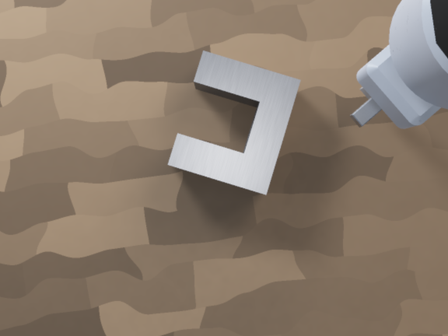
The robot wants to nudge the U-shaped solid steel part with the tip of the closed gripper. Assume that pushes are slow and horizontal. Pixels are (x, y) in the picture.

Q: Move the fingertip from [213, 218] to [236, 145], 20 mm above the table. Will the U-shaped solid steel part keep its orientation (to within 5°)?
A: Yes
